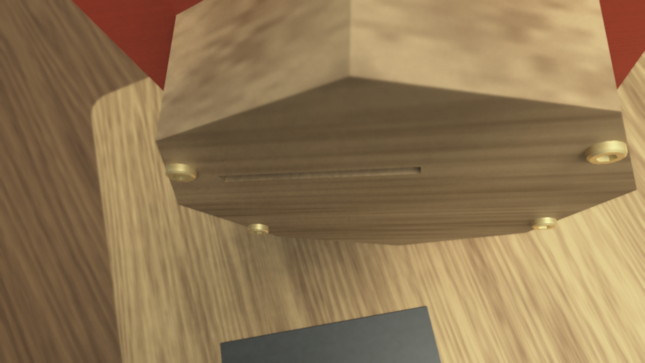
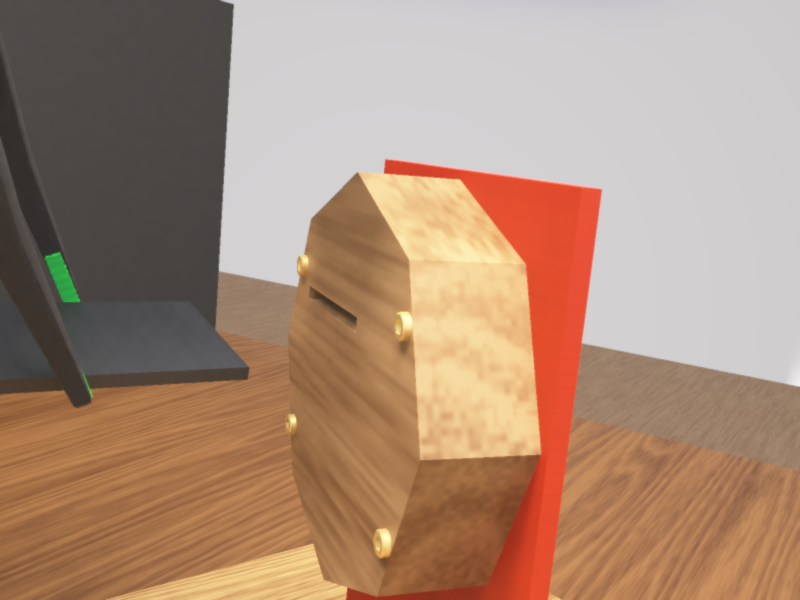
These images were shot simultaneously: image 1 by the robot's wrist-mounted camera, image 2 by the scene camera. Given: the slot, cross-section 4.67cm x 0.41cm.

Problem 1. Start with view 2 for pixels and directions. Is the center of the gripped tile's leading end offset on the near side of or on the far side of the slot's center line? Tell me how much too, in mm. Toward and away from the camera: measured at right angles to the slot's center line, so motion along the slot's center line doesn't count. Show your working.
View 2: leading end at [216, 337], slot at [330, 307]
View 1: leading end at [324, 324], slot at [316, 174]
Let g be the gap along the axis, d the offset away from view 2's camera, and s the offset downward in view 2
s ≈ 9.0 mm
In view 2 it looks 31.3 mm out along the axis: 0.95 g + 0.3 d - 0.01 s = 31.3
In view 1 it looks 3.0 mm across the axis (right is positive): -0.9 d + 0.44 s = 3.0
Solving: g = 32.7 mm, d = 1.1 mm
Final answer: far side, 1.1 mm
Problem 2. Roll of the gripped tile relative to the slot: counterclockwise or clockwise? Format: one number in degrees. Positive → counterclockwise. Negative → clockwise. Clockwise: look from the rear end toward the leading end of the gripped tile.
-10
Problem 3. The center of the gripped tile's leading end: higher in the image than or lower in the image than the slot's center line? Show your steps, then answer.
Leading end at [216, 337], slot at [330, 307]
Gap along the axis ≈ 32.5 mm
Pushed straight in, it lands at [329, 338]
Its miss has a component of 31.1 px toward the bottom of the picture
Scale that way ≈ 3.46 px/mm
Offset = 31.1 / 3.46 = 9.0 mm
Final answer: lower
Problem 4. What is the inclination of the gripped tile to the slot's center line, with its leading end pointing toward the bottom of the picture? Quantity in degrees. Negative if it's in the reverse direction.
-2
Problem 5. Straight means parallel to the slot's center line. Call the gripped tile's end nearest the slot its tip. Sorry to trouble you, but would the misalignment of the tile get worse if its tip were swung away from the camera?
Yes
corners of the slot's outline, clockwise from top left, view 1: [218, 175], [420, 166], [420, 173], [225, 181]
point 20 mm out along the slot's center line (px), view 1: [313, 261]
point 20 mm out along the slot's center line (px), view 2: [262, 305]
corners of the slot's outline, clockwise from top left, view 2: [309, 285], [357, 317], [355, 332], [308, 298]
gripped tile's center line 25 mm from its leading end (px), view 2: [126, 340]
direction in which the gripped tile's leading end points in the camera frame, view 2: [0.84, -0.01, 0.55]
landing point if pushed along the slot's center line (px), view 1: [328, 187]
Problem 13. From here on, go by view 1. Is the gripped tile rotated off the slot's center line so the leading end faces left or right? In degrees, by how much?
left, 11°
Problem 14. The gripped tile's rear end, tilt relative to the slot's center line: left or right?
right
